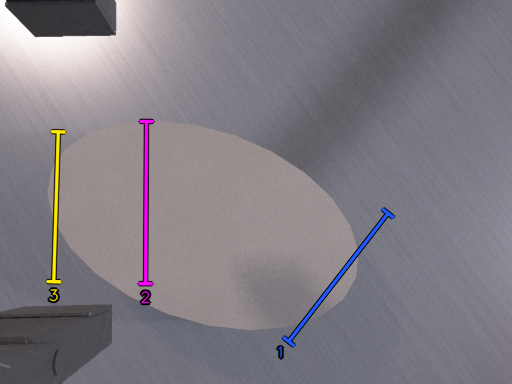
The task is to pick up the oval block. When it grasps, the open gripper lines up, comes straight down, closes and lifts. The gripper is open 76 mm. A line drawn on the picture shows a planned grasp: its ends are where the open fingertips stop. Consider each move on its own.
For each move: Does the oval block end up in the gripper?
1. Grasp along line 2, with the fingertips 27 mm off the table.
No.
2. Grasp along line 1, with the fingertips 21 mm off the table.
No.
